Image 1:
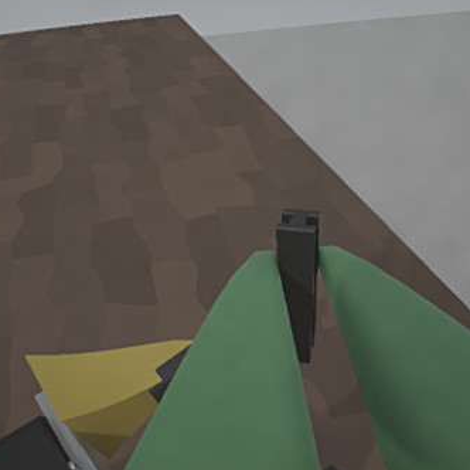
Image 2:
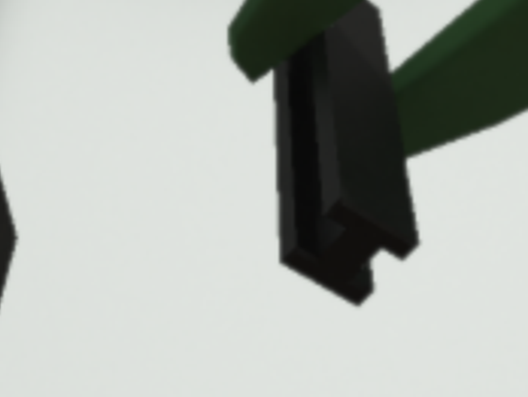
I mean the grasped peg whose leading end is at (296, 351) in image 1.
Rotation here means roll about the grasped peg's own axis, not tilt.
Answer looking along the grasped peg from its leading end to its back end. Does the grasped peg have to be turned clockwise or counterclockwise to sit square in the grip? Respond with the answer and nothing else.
Clockwise

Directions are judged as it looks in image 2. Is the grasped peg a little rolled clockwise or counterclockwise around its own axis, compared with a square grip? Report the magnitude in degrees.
17° counterclockwise

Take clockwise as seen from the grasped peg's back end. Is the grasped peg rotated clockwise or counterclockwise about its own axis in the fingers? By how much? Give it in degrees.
17° clockwise

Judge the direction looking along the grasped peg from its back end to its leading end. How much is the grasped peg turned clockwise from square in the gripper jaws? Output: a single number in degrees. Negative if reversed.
17
